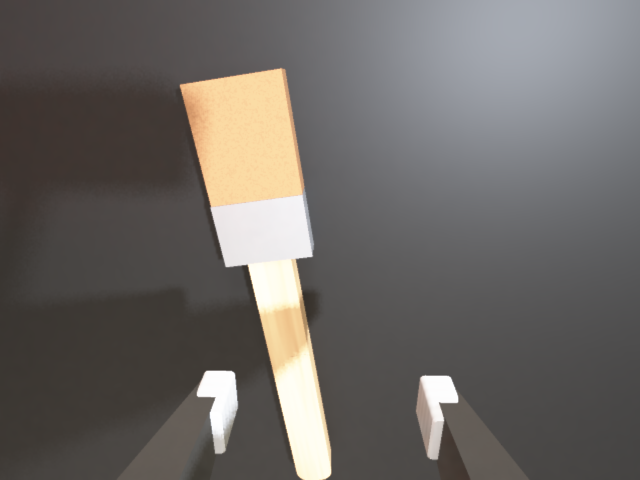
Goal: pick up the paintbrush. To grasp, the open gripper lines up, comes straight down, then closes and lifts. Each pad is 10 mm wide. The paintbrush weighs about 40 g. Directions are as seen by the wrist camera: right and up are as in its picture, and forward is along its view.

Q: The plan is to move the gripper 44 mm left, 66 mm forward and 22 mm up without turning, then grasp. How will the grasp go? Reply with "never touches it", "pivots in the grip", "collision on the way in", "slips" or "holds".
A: collision on the way in

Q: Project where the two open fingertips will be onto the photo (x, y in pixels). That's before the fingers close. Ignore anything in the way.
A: [167, 282] and [279, 284]

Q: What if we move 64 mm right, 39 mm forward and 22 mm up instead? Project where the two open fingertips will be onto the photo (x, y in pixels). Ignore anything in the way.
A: [430, 290] and [565, 292]

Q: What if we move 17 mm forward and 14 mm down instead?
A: [247, 415] and [404, 419]

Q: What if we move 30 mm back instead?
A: [205, 446] and [455, 453]

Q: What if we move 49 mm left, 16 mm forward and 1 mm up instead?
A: [89, 368] and [245, 371]
